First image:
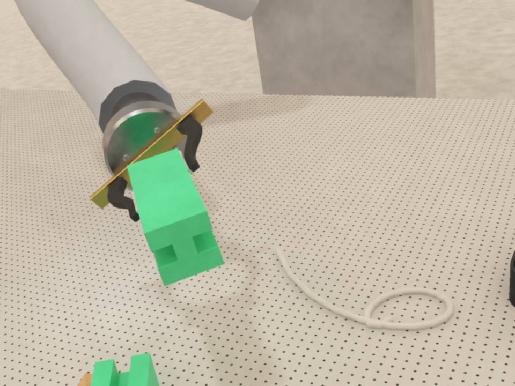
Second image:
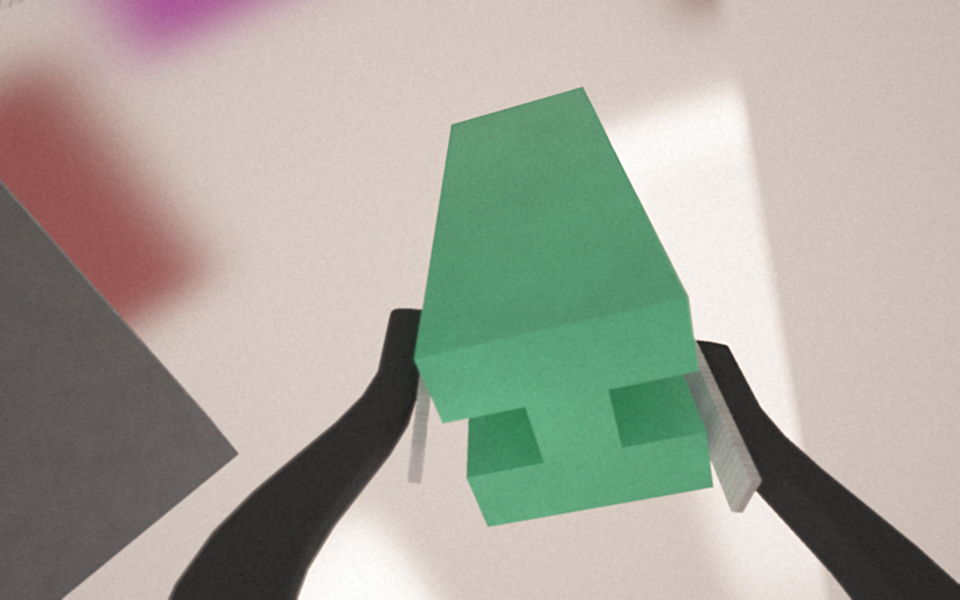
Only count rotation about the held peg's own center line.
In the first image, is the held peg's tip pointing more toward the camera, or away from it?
toward

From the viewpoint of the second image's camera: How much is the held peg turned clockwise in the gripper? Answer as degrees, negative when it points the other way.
-24

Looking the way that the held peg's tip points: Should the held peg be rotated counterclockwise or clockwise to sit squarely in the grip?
clockwise
